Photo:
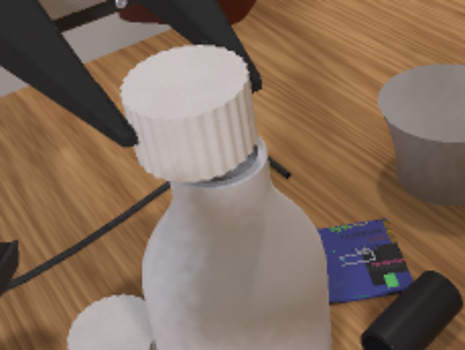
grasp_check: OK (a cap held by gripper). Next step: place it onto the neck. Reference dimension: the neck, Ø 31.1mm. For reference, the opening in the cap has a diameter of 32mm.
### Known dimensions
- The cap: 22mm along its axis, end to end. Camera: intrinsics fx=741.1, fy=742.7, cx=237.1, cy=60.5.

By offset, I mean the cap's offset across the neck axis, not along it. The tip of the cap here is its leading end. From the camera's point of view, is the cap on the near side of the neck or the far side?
The near side.
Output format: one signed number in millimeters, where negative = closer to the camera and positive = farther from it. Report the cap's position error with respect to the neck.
-4
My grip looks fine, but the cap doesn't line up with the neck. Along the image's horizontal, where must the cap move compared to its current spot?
To the right of it.
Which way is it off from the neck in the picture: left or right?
Left
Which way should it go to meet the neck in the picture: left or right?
Right
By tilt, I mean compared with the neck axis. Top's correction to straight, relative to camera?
2° away from the camera.
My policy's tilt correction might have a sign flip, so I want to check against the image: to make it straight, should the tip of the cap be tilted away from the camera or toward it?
The tip should be tilted toward the camera.
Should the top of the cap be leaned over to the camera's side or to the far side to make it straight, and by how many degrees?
To the far side, 2 degrees.
